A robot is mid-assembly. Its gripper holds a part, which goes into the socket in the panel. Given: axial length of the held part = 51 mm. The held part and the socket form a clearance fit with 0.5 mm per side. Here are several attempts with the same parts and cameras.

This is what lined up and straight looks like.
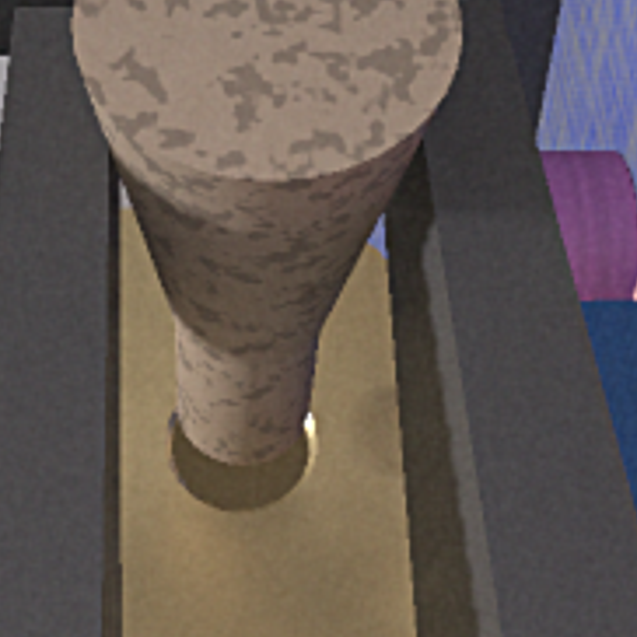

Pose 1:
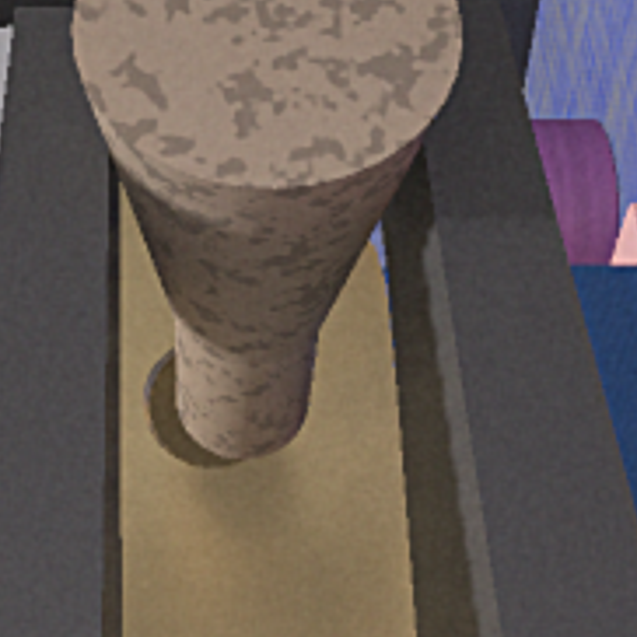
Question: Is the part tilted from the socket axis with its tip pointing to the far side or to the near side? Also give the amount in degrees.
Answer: 0°
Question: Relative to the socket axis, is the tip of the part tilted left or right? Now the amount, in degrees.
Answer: 0°
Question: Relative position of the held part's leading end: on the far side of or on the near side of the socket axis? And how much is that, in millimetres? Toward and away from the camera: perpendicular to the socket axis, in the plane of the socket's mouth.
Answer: near side, 3.8 mm
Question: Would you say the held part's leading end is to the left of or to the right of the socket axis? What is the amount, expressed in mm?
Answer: right, 2.2 mm
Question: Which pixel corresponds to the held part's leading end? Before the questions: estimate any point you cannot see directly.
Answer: x=241, y=410
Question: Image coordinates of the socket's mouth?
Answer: x=216, y=400
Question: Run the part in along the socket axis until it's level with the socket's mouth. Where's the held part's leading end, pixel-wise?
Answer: x=239, y=442
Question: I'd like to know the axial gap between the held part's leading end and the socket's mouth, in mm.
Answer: 6.5 mm

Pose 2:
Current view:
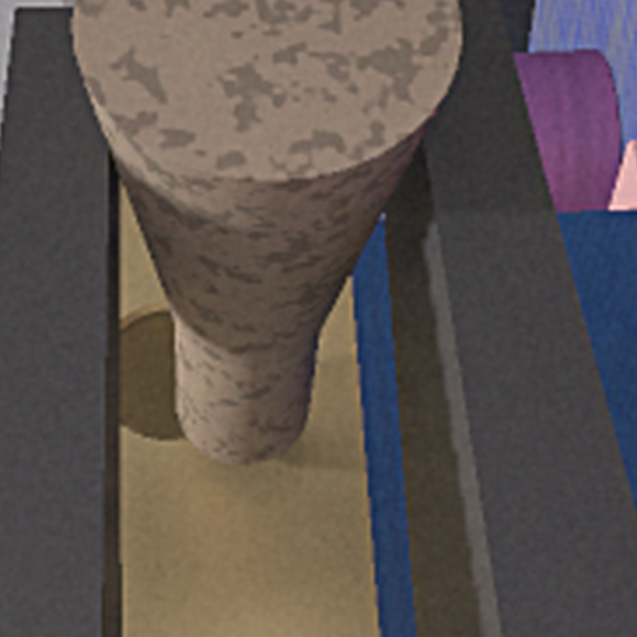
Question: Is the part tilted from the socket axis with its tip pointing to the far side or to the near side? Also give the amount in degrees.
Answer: near side, 4°
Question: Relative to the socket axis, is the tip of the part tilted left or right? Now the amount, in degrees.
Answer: left, 3°
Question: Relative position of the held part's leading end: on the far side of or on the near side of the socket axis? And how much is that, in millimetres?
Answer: near side, 5.3 mm
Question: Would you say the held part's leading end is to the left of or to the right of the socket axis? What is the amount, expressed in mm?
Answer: right, 5.7 mm
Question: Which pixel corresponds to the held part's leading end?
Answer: x=242, y=416
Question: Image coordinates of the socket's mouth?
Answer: x=170, y=369
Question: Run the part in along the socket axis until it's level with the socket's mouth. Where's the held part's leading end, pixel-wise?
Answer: x=242, y=423
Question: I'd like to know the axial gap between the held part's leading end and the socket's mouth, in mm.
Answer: 1.5 mm

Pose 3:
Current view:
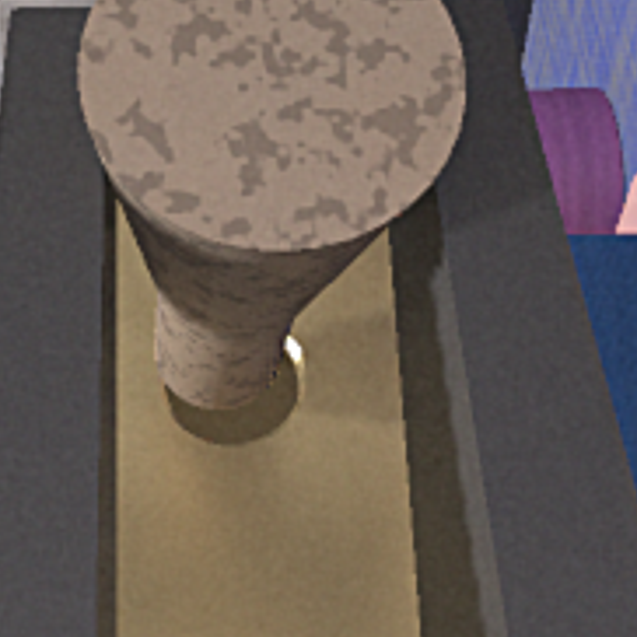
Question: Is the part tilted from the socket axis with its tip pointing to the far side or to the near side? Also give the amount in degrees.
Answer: far side, 7°
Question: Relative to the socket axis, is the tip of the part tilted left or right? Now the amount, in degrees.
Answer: left, 3°
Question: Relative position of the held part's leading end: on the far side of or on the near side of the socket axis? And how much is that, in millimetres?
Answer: far side, 0.2 mm
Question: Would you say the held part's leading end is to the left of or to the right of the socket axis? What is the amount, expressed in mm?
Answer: left, 1.5 mm
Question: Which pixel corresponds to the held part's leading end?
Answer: x=215, y=356
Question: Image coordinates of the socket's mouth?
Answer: x=232, y=377
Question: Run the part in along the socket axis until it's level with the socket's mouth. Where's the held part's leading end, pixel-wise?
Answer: x=215, y=374
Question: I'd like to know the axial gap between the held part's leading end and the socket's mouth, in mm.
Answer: 3.6 mm

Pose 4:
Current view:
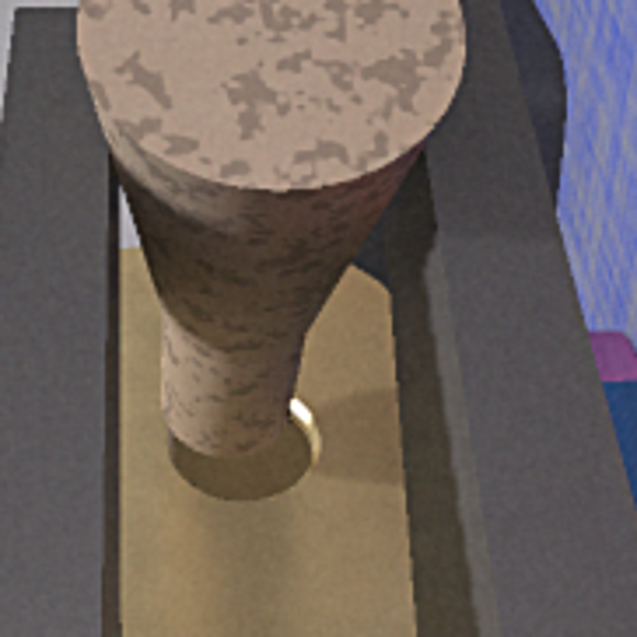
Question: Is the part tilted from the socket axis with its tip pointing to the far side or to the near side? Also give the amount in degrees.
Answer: far side, 16°
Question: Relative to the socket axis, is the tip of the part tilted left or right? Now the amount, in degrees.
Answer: left, 3°
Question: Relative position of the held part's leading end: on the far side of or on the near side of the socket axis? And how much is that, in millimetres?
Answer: far side, 0.5 mm
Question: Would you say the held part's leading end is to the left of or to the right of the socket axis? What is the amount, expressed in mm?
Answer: left, 1.6 mm
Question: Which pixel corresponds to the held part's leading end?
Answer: x=224, y=408
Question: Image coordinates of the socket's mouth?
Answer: x=243, y=440
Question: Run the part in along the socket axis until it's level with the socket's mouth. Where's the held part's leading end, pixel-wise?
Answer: x=224, y=435
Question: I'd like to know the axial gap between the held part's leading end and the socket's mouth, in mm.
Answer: 3.4 mm

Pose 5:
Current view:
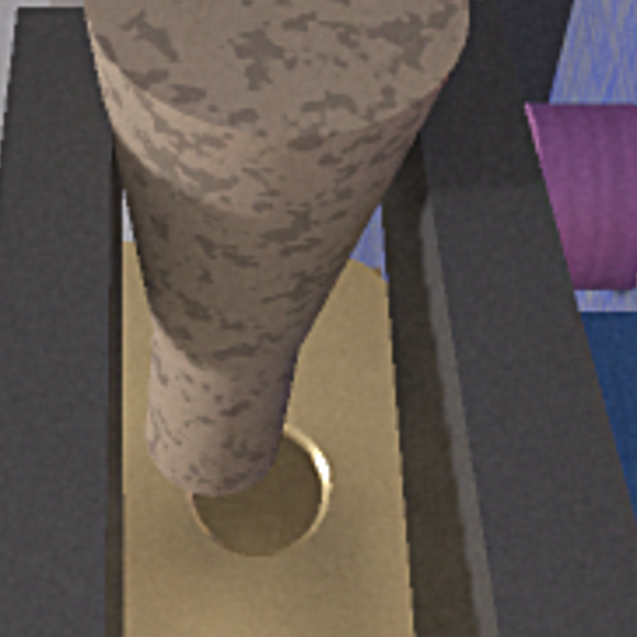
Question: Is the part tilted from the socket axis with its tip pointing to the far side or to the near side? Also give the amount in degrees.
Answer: near side, 13°
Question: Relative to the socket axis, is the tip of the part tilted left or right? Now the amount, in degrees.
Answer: left, 2°
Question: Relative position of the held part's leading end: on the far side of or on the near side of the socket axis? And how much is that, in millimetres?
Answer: near side, 1.7 mm
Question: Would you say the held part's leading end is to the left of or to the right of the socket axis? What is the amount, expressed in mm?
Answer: left, 4.2 mm
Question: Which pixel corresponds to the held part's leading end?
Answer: x=210, y=449
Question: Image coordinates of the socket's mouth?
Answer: x=257, y=485
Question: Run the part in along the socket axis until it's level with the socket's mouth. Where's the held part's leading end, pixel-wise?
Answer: x=208, y=499
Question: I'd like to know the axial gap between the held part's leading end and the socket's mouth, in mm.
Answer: 14.8 mm

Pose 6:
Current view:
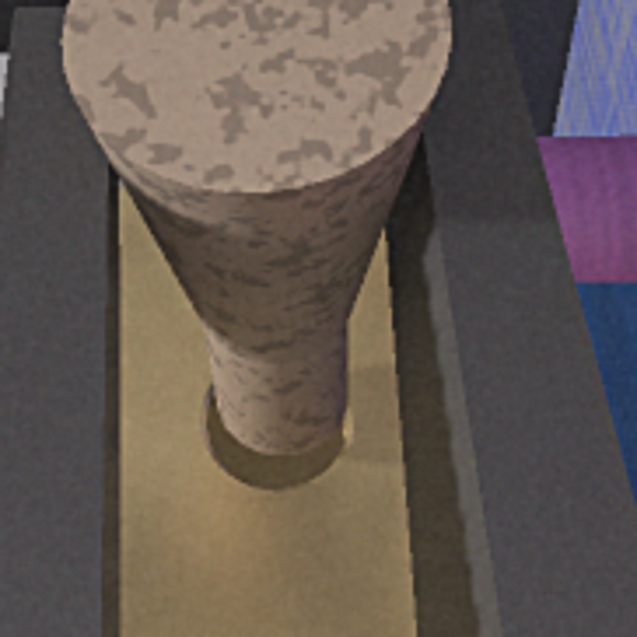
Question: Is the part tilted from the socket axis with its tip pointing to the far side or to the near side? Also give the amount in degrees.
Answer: far side, 2°
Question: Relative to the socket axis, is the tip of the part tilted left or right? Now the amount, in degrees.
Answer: right, 4°
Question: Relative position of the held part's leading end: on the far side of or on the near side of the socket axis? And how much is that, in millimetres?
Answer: far side, 0.1 mm
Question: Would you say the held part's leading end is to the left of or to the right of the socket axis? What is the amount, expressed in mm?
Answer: right, 0.4 mm
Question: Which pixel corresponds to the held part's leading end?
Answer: x=283, y=406
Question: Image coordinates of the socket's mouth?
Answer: x=276, y=419
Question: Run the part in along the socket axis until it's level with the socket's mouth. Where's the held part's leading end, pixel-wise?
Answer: x=281, y=419
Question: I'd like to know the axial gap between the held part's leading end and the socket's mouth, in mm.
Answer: 2.5 mm

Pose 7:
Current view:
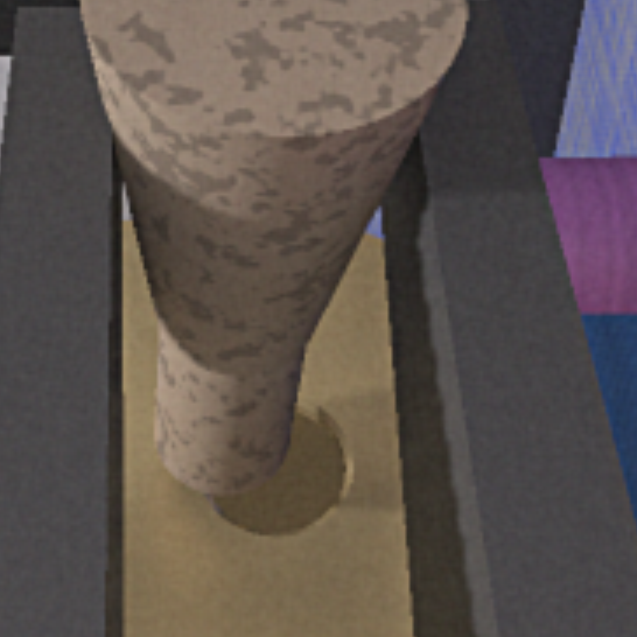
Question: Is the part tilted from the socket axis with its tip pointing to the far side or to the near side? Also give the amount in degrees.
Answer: near side, 6°
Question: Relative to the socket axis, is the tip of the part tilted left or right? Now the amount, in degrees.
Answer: left, 2°
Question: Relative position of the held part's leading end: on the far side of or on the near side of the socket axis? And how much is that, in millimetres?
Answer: near side, 0.5 mm
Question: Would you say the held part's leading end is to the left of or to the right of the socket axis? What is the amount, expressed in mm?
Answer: left, 4.4 mm
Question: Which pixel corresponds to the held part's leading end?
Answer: x=220, y=449
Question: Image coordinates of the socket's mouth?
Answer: x=274, y=462
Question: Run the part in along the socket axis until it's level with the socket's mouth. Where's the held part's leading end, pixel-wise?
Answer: x=219, y=463
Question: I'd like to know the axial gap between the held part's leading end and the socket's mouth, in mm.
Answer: 2.7 mm
